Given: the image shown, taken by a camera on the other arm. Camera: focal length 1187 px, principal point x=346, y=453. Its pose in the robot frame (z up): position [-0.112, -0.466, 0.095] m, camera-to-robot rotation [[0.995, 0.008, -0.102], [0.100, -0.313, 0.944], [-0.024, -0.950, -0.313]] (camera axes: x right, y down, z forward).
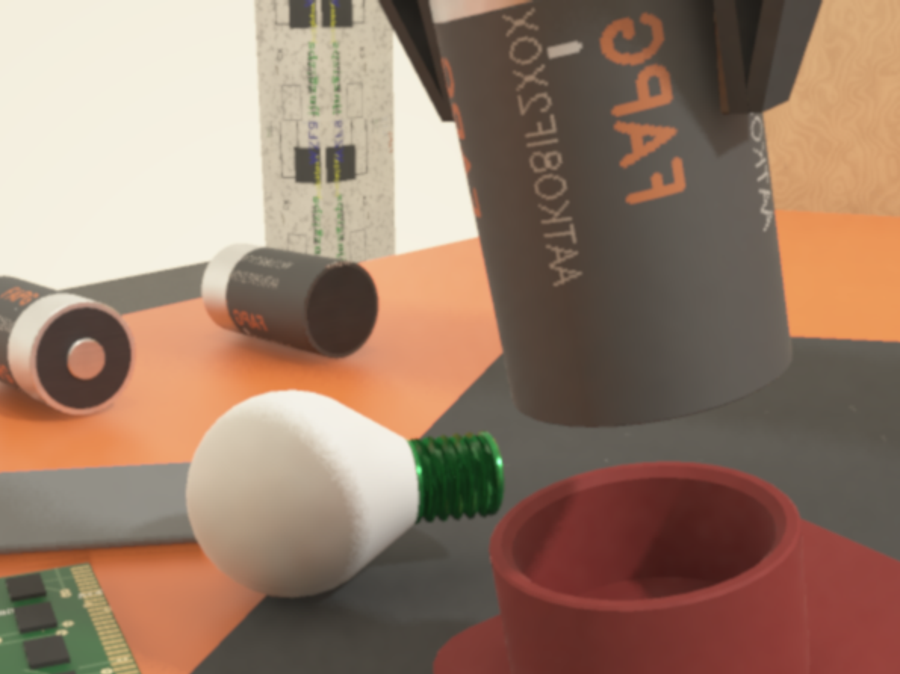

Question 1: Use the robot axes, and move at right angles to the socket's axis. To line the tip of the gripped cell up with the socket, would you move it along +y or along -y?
+y
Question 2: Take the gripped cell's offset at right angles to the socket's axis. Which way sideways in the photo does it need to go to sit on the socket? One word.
left
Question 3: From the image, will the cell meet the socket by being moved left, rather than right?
Yes
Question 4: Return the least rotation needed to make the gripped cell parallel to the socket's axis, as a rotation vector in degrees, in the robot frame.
[3, 2, 1]
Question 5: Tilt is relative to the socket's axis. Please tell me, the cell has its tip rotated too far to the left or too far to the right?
Too far to the right.
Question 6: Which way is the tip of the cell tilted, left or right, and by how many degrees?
Right, 3 degrees
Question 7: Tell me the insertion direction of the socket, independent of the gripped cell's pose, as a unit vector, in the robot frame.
[0.17, 0.10, -0.98]
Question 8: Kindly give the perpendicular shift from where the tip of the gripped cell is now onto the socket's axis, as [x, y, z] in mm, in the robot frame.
[-2.8, 5.5, 0.1]
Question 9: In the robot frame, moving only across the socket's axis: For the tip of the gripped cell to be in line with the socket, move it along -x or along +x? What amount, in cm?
0.28 cm -x
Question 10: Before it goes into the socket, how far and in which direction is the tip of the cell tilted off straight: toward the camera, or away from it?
3° toward the camera
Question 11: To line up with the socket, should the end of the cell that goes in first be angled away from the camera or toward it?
away
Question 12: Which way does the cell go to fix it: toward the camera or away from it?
Away from the camera, 5.2 mm.
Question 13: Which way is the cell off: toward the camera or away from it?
Toward the camera, 5.2 mm.
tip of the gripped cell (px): x=648, y=376
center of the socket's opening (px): x=639, y=526
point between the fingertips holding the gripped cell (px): x=597, y=112
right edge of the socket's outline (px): x=774, y=513
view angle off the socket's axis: 62°
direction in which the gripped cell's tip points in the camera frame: [0.24, 0.91, 0.33]
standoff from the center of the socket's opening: 2.32 cm
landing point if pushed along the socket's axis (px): x=667, y=543
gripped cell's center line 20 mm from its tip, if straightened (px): x=629, y=214
